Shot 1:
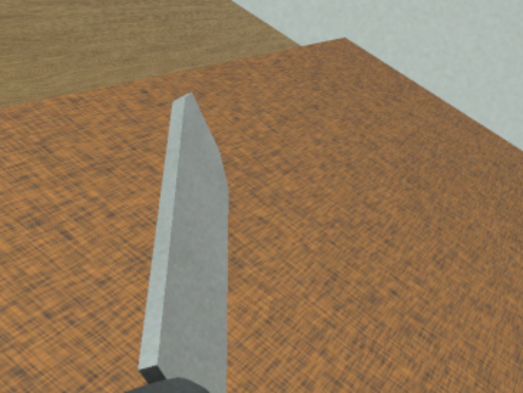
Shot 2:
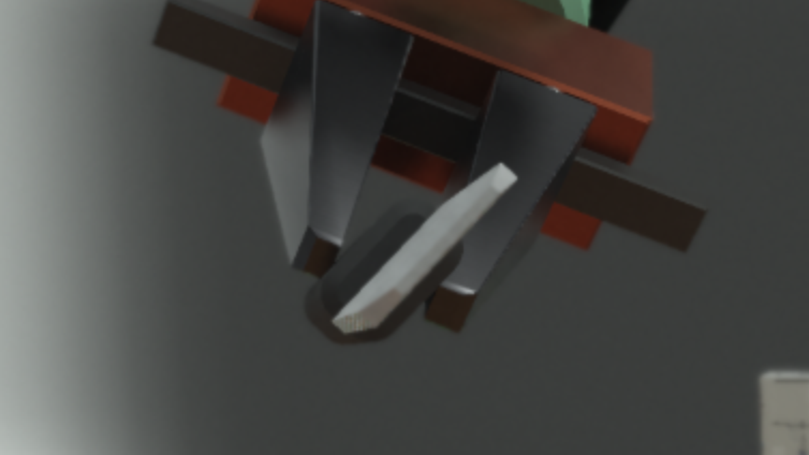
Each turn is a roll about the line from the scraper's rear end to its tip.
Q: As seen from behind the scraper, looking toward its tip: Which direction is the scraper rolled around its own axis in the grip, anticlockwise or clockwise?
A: Anticlockwise
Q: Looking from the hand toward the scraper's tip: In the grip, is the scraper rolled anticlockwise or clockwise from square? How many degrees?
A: 21 degrees anticlockwise
